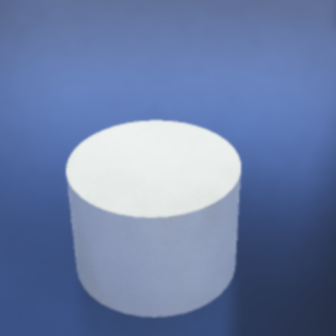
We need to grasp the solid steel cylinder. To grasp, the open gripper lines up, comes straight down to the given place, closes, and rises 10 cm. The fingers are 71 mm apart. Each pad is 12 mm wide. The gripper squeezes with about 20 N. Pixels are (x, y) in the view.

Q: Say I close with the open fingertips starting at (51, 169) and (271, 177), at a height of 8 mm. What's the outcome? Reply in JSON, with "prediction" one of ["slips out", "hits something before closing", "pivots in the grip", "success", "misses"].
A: {"prediction": "misses"}
